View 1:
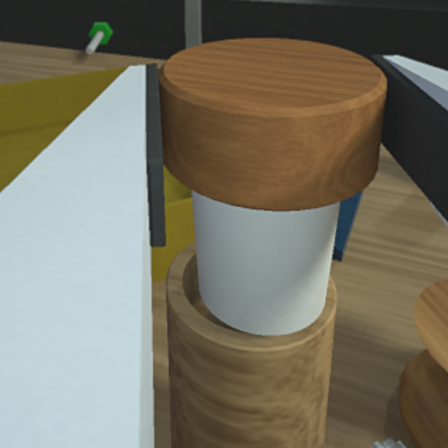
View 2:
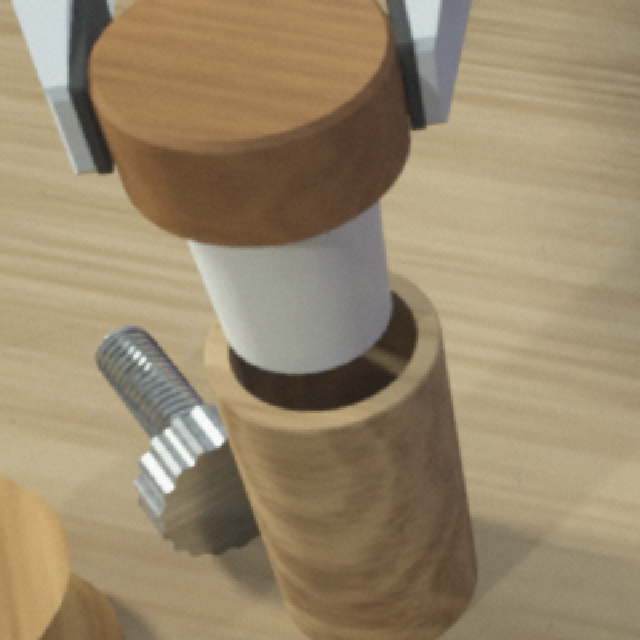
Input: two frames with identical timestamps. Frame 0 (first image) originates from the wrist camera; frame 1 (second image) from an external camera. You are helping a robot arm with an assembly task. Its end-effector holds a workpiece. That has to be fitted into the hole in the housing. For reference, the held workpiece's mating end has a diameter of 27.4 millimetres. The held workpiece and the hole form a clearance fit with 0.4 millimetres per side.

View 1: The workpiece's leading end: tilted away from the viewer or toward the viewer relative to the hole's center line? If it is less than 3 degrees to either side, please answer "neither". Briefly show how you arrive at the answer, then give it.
Leading end at x=260, y=286
30 mm back along its center line: x=265, y=152
If it were straight, that would be at x=265, y=152
The difference has a component of 0.0 px away from the viewer
At about 2.57 px/mm, that's 0.0 / 2.57 = 0.0 mm
Its back end leans asin(0.0 / 30) = 0° that way
Answer: neither
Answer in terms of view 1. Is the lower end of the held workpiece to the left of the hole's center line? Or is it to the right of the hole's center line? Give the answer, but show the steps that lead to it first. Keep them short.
Leading end at x=260, y=286, hole at x=249, y=280
Gap along the axis ≈ 2.3 mm
Pushed straight in, it lands at x=260, y=295
Its miss has a component of 11.7 px to the right
Scale that way ≈ 4.95 px/mm
Offset = 11.7 / 4.95 = 2.4 mm
Answer: right
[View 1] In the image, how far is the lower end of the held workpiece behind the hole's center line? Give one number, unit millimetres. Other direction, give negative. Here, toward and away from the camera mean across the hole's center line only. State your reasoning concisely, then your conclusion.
View 1: leading end at x=260, y=286, hole at x=249, y=280
View 2: leading end at x=308, y=311, hole at x=323, y=340
Let g be the gap along the axis, d the offset away from view 1's camera, and s the offset to the right in view 1
s ≈ 2.4 mm
In view 1 it looks -0.8 mm out along the axis: 0.76 g + 0.65 d - 0.01 s = -0.8
In view 2 it looks 4.7 mm out along the axis: 0.71 g - 0.68 d + 0.21 s = 4.7
Solving: g = 2.2 mm, d = -3.8 mm
Answer: -3.8
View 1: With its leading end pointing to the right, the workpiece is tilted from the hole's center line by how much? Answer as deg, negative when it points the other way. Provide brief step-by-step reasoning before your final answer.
Leading end at x=260, y=286
30 mm back along its center line: x=265, y=152
If it were straight, that would be at x=265, y=152
The difference has a component of 0.0 px to the left
At about 5.57 px/mm, that's 0.0 / 5.57 = 0.0 mm
Its back end leans asin(0.0 / 30) = 0° that way
Answer: 0
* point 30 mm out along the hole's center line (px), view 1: x=252, y=153
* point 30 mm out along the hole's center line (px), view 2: x=284, y=185
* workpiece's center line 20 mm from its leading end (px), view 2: x=282, y=209
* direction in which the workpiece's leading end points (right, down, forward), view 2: [0.01, 0.61, 0.79]
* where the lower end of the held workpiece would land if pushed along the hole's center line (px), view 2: x=310, y=322
